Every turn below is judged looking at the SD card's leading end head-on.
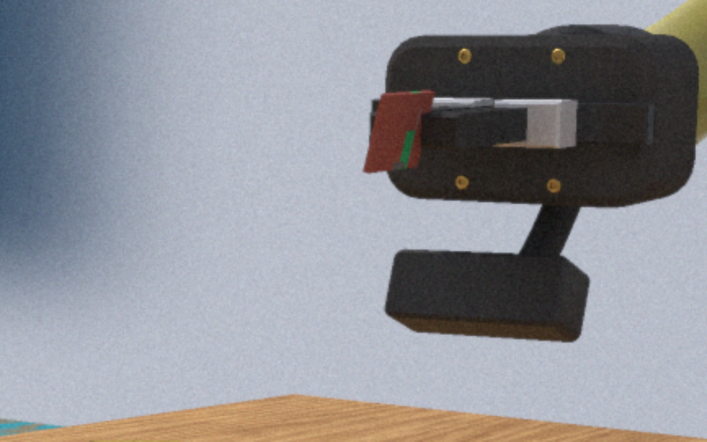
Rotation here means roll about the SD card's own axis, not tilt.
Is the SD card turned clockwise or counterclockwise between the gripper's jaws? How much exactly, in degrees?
14 deg clockwise
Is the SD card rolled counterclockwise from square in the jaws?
No
